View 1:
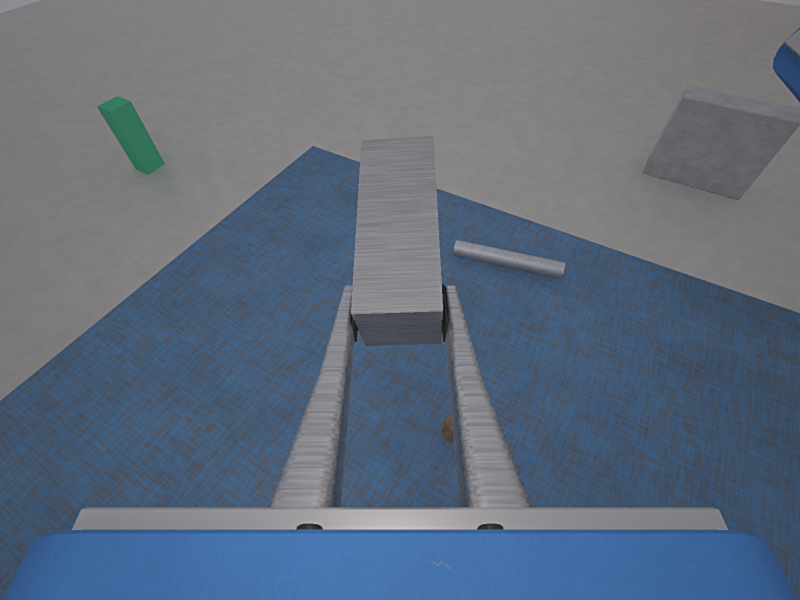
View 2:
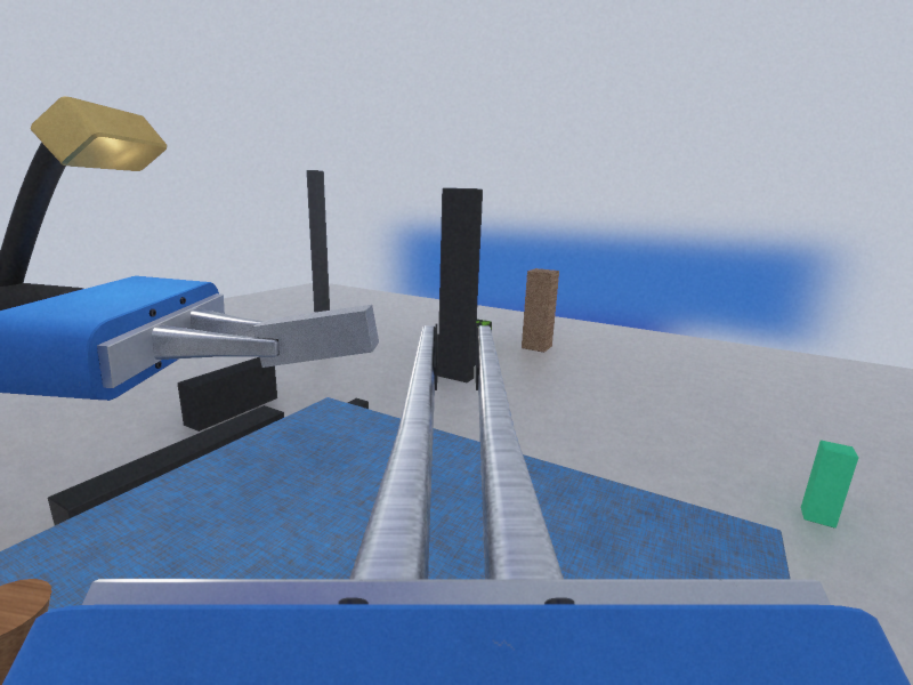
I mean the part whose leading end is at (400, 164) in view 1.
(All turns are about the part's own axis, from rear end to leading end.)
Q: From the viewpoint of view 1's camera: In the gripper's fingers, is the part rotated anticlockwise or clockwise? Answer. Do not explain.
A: anticlockwise

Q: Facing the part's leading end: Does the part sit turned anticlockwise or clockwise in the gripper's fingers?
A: clockwise

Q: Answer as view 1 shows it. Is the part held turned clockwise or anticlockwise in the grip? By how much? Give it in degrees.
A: 4.5° anticlockwise
